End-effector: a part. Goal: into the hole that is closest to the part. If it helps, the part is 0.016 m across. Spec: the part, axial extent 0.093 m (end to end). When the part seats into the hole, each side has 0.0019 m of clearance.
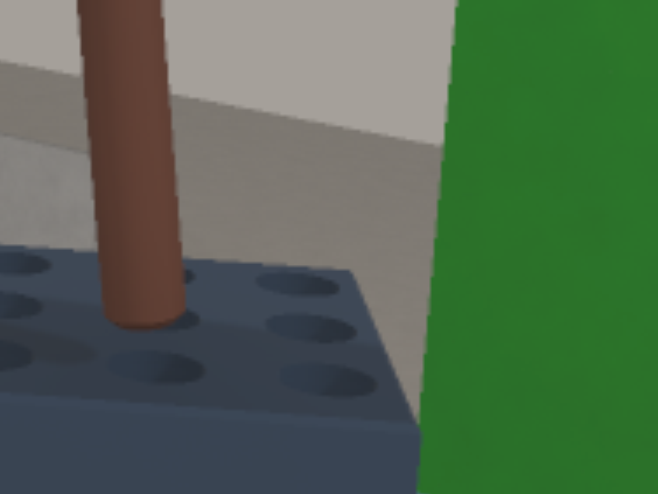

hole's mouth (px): (155, 366)
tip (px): (145, 319)
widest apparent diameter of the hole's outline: 101 px
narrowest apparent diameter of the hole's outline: 33 px
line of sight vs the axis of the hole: 71.7°
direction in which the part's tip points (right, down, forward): [0.08, 0.99, 0.15]
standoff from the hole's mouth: 0.0101 m
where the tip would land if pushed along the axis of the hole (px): (141, 370)
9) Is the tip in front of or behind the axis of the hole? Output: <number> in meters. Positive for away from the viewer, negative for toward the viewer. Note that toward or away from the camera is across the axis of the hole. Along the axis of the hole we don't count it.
-0.0030
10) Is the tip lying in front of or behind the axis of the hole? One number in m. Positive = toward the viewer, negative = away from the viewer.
+0.0030
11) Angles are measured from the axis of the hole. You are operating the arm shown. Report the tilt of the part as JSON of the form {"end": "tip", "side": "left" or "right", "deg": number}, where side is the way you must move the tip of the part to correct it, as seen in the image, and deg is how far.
{"end": "tip", "side": "left", "deg": 8.6}
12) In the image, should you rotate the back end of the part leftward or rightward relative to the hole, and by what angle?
Rightward, 8.6°
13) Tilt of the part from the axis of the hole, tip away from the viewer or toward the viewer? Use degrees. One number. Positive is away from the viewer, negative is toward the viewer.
+3.3
